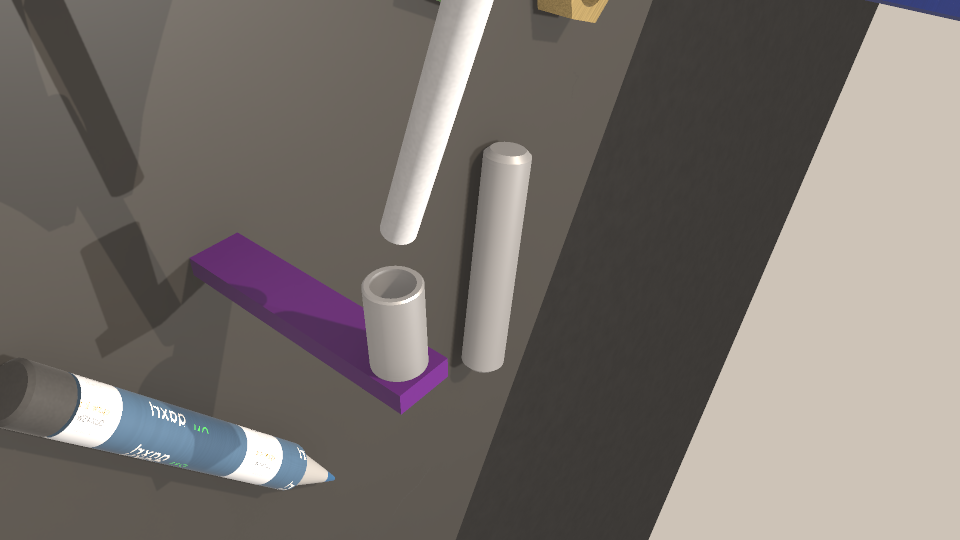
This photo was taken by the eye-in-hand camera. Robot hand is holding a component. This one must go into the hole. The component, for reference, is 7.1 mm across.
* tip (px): (398, 230)
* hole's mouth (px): (392, 283)
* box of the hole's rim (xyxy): [368, 268, 416, 298]
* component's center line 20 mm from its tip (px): (421, 154)
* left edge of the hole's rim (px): (368, 285)
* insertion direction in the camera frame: [0.00, 0.79, 0.61]
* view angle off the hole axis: 52°
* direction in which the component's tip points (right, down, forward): [-0.27, 0.61, 0.75]

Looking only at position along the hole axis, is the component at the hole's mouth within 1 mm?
no
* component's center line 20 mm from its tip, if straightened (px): (391, 135)
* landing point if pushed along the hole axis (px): (401, 264)
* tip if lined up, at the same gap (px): (389, 248)

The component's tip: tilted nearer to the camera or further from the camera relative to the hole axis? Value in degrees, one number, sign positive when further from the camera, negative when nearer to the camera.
+15

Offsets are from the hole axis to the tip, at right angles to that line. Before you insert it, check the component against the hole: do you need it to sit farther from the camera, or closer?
Closer

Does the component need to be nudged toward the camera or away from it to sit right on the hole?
Toward it

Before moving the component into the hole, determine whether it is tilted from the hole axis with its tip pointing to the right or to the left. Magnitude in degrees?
left, 14°

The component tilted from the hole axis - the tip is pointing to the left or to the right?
left

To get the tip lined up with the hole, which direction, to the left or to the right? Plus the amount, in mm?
left, 2 mm

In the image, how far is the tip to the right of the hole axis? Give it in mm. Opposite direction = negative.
+2
